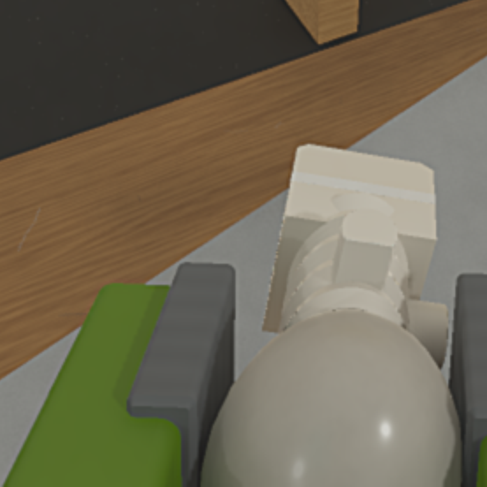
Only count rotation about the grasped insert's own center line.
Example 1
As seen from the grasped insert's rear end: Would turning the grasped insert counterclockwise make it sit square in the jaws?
Yes
